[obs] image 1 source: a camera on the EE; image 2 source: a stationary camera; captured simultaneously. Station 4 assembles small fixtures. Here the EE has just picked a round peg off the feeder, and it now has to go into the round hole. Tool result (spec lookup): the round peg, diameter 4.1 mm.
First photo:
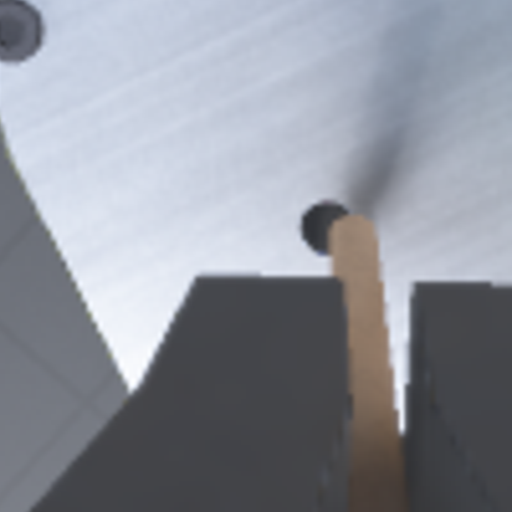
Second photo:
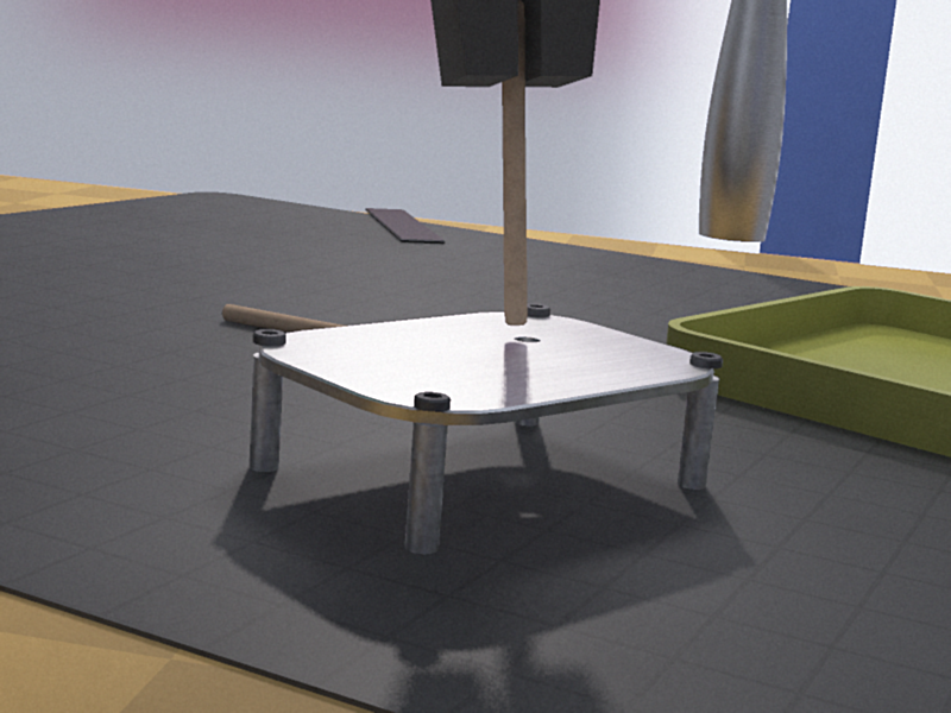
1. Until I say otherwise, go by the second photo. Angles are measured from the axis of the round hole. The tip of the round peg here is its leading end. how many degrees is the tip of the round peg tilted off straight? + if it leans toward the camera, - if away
+8°

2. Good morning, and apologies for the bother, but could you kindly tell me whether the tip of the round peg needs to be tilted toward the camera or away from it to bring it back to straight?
Away

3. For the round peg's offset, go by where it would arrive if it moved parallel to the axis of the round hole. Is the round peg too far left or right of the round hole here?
left

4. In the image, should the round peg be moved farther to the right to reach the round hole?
Yes

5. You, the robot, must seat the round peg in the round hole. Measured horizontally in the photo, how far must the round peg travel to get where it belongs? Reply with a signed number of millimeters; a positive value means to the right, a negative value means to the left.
+2.2 mm

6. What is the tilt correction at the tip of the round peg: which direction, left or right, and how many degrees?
Left, 5°

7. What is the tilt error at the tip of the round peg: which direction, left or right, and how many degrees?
Right, 5°

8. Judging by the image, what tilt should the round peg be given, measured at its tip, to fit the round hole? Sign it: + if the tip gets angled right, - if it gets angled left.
-5°
